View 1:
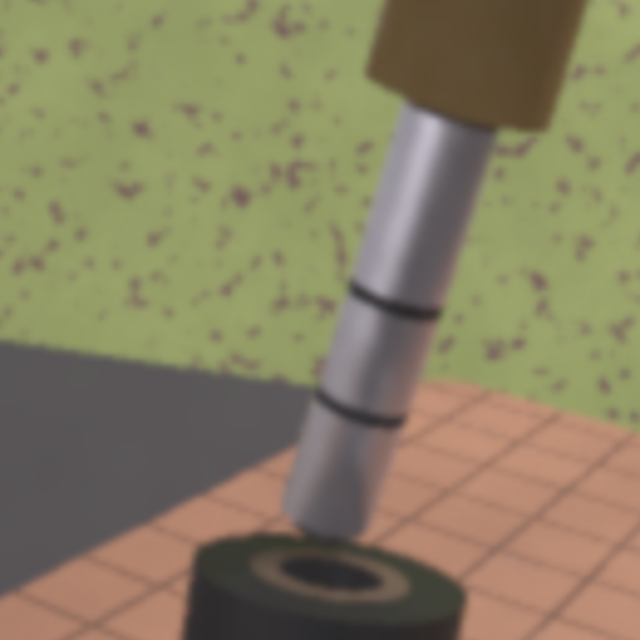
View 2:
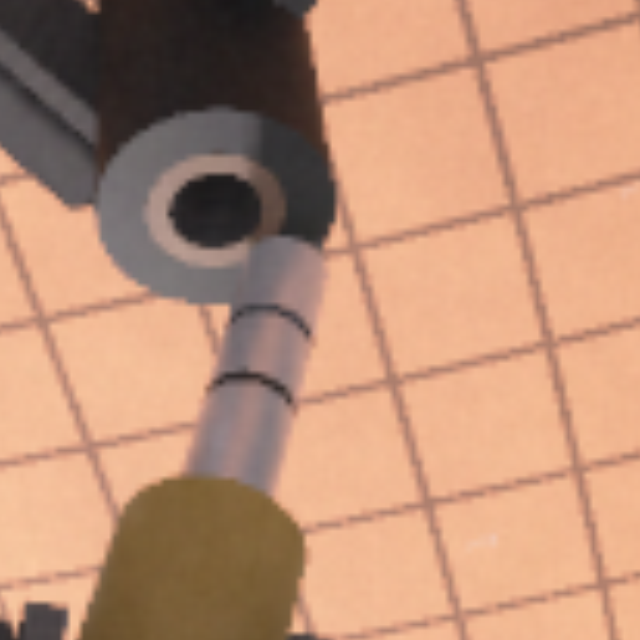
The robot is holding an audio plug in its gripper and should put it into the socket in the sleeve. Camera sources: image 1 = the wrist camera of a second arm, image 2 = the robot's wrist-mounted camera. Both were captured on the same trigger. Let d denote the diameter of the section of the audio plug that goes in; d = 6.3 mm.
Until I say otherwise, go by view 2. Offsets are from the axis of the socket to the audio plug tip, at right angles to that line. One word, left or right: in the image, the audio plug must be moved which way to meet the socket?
left
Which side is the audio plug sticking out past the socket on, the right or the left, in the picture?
right
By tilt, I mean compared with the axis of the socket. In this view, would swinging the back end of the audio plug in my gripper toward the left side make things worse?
Yes
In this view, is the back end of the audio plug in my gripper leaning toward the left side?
Yes
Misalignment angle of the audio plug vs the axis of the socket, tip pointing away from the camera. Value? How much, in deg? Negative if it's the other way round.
2.5
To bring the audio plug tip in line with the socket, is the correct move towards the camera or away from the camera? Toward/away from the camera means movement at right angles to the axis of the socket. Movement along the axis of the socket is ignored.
Towards
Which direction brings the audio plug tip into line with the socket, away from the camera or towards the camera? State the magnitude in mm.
4.7 mm towards
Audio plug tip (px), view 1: [321, 526]
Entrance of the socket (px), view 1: [330, 574]
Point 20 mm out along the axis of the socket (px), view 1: [379, 262]
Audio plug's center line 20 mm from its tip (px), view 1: [410, 251]
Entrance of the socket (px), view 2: [215, 210]
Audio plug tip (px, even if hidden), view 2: [287, 264]
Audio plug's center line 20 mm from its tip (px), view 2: [240, 441]
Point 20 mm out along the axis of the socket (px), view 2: [227, 392]
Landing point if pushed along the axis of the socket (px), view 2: [286, 254]
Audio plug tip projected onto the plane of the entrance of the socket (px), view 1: [318, 543]
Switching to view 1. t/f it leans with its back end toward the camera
true
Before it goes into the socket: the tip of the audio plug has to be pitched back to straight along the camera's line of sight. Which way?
Toward the lens
